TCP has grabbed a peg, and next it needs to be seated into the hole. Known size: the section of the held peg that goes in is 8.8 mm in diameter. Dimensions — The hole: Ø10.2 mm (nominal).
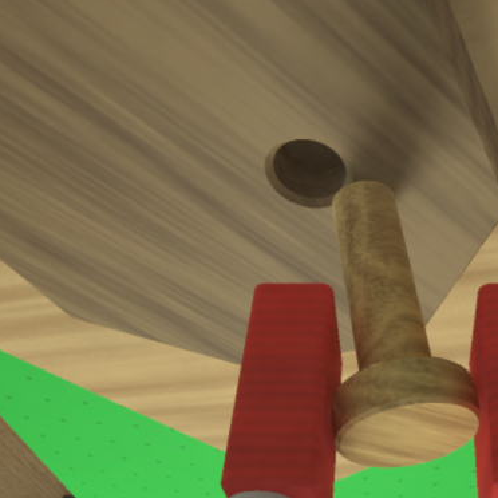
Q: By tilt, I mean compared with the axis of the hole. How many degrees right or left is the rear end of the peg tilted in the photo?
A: 16° right.

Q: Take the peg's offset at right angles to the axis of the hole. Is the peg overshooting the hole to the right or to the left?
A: right

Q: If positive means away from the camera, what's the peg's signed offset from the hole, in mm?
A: +1.0 mm

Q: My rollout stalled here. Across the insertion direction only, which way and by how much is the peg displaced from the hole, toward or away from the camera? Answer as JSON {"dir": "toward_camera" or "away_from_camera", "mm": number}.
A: {"dir": "away_from_camera", "mm": 1.0}
